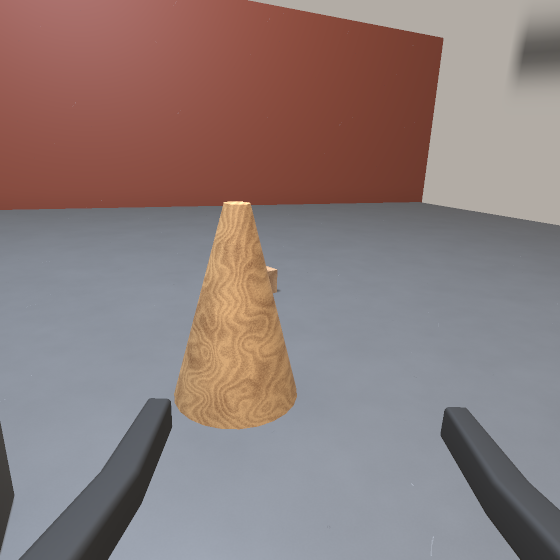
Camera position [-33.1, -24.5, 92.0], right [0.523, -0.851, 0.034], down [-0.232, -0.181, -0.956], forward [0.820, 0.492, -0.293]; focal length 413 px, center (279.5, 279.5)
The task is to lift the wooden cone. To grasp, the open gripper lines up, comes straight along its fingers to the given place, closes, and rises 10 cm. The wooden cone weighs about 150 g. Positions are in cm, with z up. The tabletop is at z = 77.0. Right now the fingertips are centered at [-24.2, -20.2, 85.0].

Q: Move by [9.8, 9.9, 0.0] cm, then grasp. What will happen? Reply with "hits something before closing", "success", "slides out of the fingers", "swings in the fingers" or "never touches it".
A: success

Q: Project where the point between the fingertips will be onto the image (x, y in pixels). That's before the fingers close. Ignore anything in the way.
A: [236, 275]

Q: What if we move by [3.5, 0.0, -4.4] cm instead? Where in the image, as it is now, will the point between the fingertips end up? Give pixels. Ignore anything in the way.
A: [344, 471]

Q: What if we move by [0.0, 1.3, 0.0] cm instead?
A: [269, 403]
